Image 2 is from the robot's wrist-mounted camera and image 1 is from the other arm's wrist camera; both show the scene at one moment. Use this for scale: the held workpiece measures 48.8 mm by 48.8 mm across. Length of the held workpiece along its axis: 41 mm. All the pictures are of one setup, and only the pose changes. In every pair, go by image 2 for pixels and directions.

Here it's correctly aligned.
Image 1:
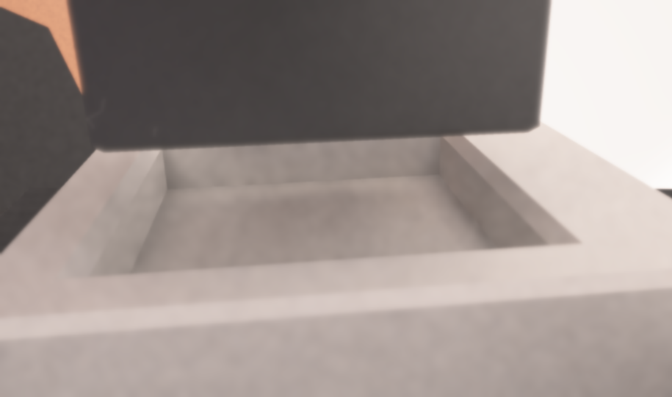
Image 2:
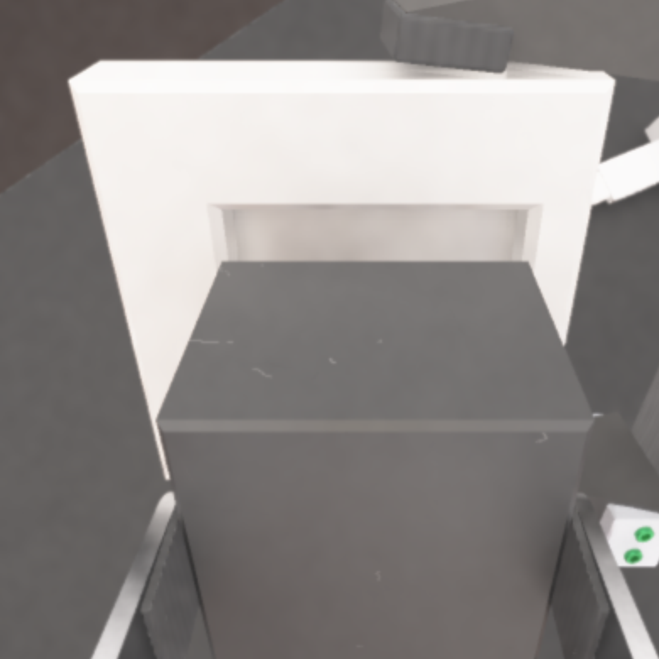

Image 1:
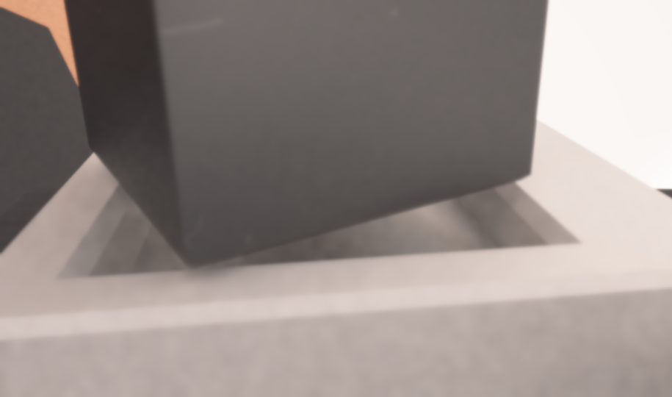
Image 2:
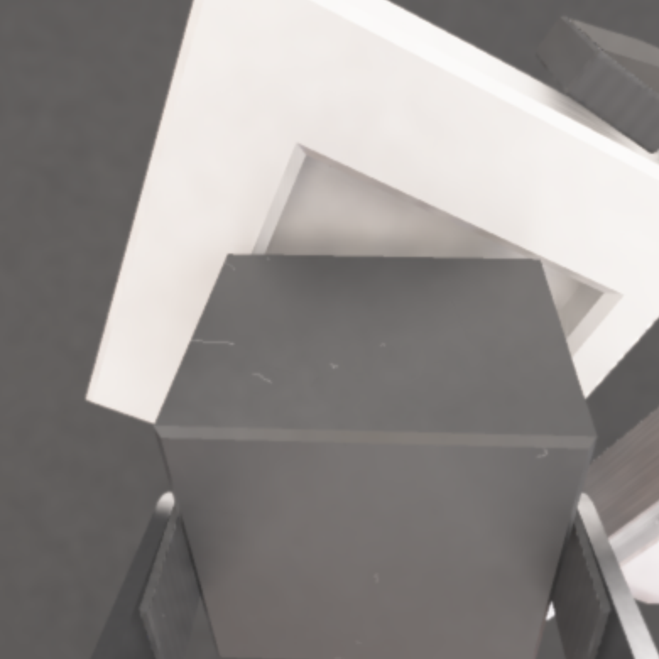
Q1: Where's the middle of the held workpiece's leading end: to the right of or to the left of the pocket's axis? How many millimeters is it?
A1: Left, 1.0 mm

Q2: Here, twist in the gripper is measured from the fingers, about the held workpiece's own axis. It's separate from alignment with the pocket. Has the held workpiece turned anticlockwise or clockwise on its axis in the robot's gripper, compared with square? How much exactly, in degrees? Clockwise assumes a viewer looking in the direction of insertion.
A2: 0 degrees

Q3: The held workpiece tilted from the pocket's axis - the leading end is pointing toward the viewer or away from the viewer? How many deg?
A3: 0 degrees

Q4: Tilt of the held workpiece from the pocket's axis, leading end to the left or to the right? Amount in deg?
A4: Left, 1 degree

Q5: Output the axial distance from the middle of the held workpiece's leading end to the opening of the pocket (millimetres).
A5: 1.9 mm

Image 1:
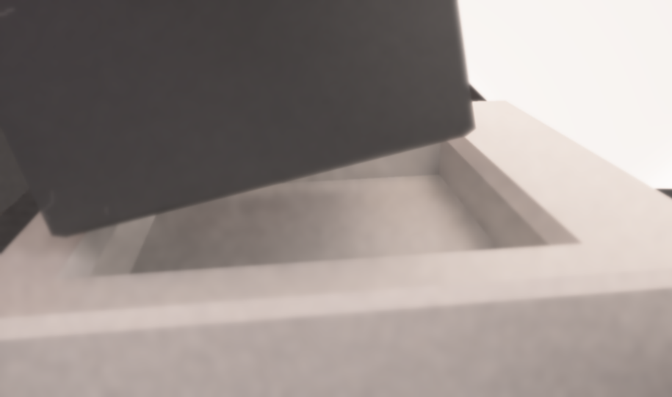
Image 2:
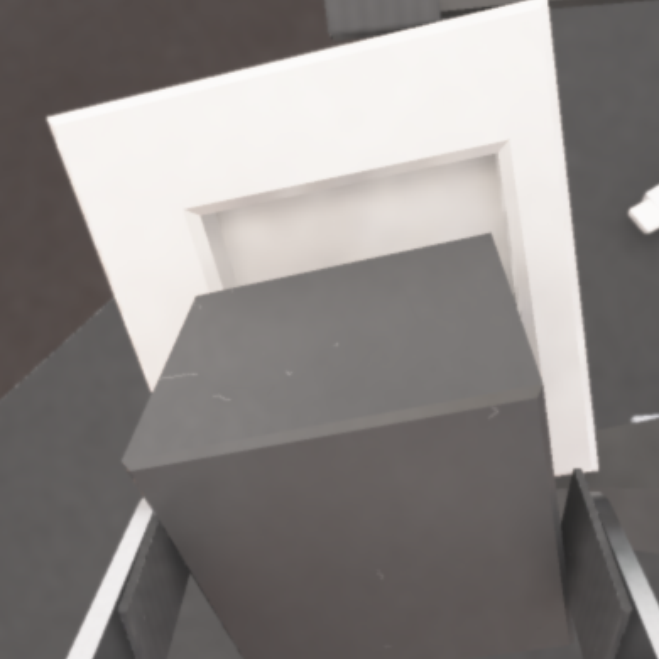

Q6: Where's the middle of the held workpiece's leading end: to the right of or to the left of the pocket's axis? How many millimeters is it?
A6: Right, 1.5 mm

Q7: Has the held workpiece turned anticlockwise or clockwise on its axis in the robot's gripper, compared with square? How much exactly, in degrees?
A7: Anticlockwise, 13 degrees

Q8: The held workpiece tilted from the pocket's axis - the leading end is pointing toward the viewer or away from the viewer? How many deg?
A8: Toward, 10 degrees

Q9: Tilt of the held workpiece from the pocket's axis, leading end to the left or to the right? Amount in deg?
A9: Left, 6 degrees

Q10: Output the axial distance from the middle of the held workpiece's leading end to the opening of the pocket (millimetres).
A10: 7.4 mm

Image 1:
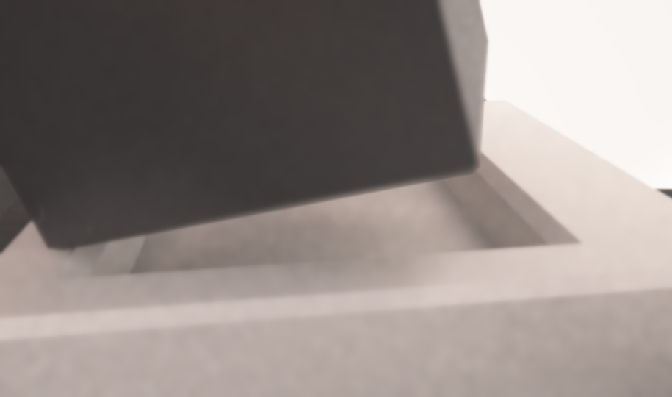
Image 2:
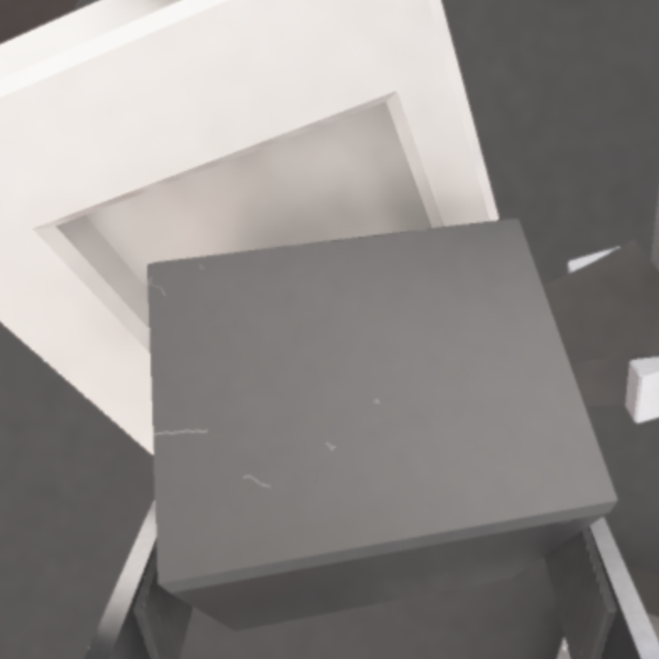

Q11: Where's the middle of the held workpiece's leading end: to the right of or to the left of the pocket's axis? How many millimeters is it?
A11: Right, 7.9 mm

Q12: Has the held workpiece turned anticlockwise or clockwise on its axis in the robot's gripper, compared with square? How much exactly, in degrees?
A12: Clockwise, 3 degrees

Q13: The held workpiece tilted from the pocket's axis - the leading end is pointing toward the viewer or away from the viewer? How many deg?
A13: Toward, 15 degrees

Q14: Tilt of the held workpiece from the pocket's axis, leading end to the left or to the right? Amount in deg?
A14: Left, 6 degrees

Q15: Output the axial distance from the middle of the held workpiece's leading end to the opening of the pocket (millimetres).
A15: 8.7 mm

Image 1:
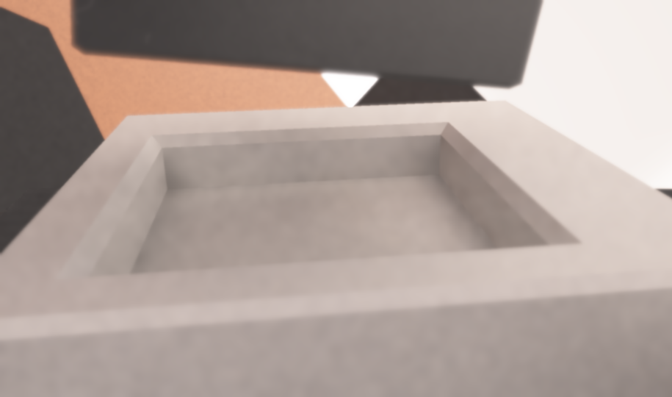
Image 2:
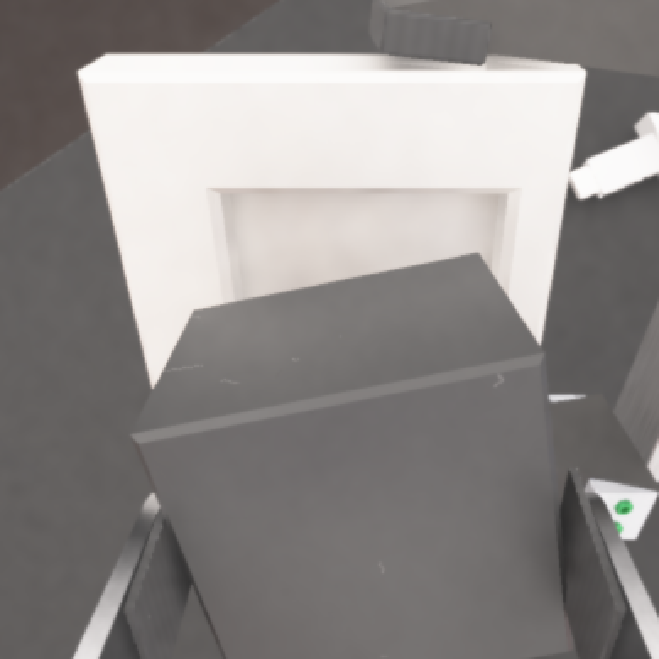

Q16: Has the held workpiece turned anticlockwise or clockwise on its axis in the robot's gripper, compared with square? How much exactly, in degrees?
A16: Anticlockwise, 11 degrees

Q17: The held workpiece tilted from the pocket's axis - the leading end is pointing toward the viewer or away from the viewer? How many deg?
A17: Away, 9 degrees

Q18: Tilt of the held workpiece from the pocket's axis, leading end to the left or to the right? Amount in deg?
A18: Left, 3 degrees

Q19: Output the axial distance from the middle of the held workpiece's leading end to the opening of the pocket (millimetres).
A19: 21.3 mm

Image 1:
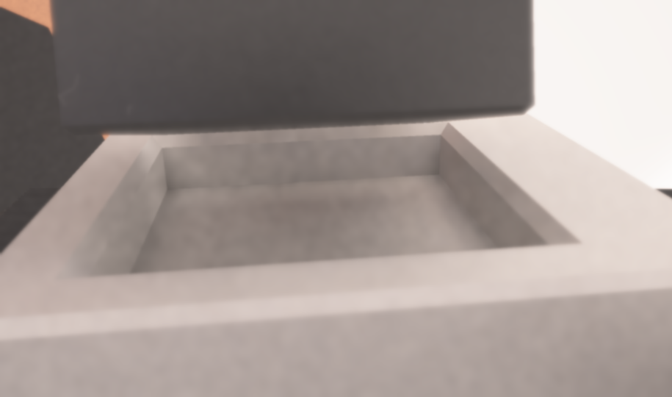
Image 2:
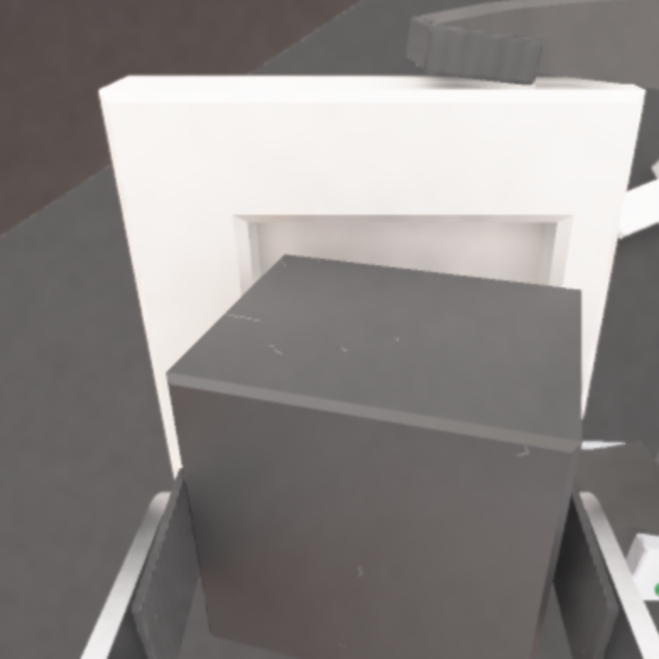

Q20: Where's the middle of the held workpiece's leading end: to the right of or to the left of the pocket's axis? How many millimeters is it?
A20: Right, 3.2 mm

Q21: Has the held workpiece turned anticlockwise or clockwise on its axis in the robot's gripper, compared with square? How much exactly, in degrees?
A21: Clockwise, 1 degree

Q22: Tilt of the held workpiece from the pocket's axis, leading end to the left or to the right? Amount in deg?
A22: Right, 15 degrees

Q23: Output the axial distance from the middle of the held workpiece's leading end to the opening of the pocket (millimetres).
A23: 8.5 mm
